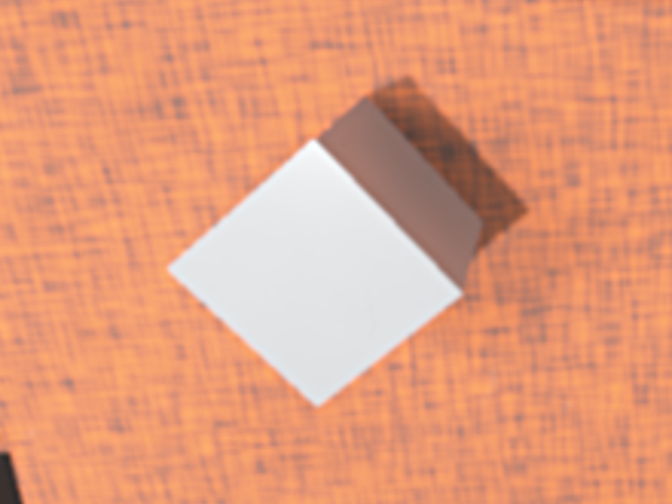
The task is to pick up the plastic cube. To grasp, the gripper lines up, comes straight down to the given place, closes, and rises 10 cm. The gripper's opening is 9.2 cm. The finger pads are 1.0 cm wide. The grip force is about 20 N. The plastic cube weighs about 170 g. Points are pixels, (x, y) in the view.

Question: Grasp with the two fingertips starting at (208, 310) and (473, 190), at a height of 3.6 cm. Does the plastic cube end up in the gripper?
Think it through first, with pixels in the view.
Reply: Way in: clear.
The fingers overlap it by 2.2 cm from their tips.
Width at the pads: 6.1 cm
Once gripped, the pads press on it about 15° from head-on.
Weight: about 170 g
Center of mass: (342, 242), 0.1 cm horizontally from the middle of where it's gripped
The pads can hold that.
Answer: Yes.
